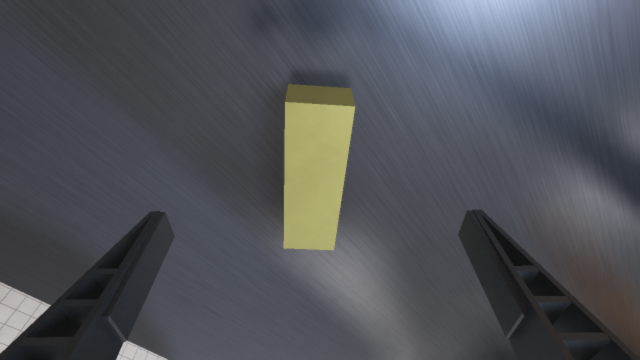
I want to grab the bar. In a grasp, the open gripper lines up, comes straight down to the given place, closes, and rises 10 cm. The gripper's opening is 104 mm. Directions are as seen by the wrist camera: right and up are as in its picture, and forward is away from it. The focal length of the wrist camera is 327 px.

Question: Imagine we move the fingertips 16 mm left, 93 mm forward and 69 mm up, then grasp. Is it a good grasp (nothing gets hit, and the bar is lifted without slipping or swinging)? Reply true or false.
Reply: true

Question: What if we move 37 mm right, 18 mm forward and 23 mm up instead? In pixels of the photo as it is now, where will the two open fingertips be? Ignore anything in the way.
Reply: (280, 161) and (532, 161)

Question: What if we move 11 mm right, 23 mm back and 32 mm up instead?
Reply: (174, 121) and (535, 120)

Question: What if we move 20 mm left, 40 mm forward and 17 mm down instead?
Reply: (166, 247) and (383, 246)
